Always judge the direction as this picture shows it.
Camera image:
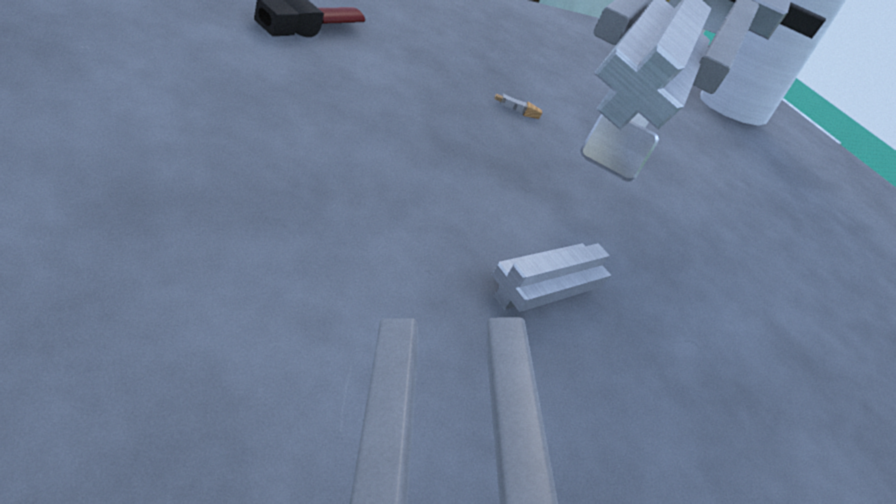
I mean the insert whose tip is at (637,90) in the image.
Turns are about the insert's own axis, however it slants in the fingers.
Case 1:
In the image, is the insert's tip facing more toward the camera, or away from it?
Toward
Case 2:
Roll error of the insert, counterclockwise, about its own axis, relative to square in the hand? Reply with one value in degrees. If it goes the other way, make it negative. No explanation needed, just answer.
-15.0
